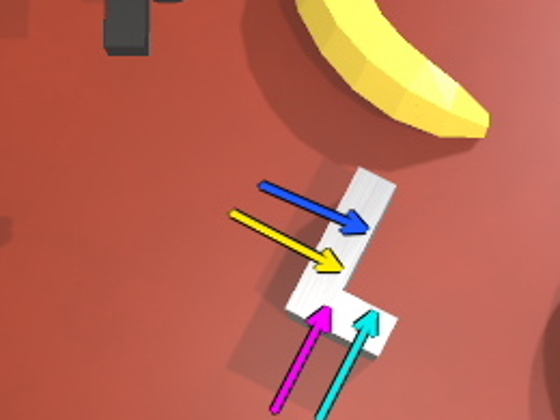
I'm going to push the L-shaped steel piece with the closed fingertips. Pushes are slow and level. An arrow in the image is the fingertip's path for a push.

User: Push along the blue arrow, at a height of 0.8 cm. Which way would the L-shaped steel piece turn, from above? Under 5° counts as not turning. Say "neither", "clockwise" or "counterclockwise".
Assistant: clockwise
